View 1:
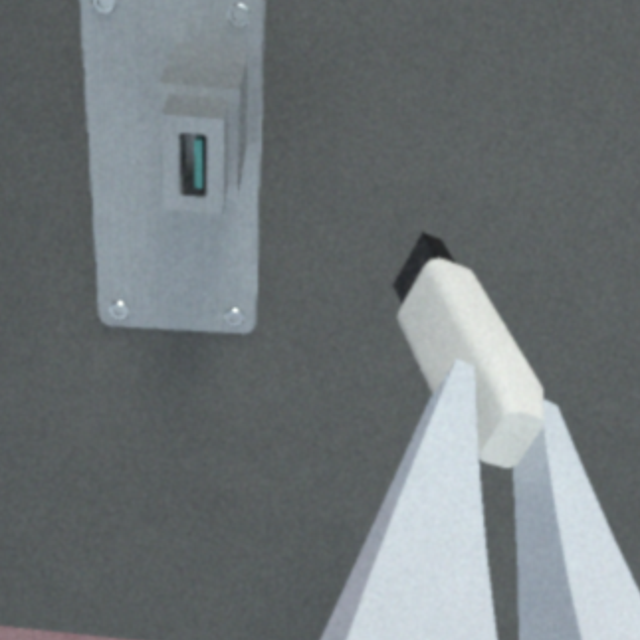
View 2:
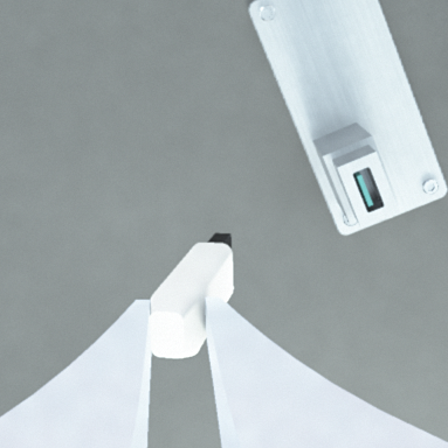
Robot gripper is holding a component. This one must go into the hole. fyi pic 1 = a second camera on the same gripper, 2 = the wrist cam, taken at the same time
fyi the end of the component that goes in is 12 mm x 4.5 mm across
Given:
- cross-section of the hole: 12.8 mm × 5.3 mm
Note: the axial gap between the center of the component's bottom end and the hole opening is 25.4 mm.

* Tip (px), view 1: (416, 262)
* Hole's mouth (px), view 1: (193, 165)
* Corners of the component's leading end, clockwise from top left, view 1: (421, 231), (442, 239), (412, 292), (391, 285)
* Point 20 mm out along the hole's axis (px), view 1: (181, 205)
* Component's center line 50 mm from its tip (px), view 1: (505, 428)
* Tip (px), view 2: (223, 254)
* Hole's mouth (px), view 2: (368, 190)
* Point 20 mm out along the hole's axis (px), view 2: (381, 206)
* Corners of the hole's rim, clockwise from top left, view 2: (351, 173), (369, 166), (385, 206), (367, 213)
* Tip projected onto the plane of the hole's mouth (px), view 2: (224, 229)
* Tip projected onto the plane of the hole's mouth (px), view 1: (407, 208)

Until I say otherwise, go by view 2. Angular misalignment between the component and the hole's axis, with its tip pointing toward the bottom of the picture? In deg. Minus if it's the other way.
-1

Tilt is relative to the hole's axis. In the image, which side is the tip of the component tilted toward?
Right

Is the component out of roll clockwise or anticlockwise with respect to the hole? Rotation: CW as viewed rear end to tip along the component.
Clockwise

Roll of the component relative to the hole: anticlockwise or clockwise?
Clockwise

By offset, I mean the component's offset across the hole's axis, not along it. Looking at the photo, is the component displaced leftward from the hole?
Yes

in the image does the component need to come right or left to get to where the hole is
right

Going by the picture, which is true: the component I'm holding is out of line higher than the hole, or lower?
lower

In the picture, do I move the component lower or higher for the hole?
Move it higher in the picture.

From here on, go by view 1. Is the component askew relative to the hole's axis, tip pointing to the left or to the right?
Left

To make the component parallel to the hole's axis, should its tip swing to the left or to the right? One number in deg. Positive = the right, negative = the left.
+11
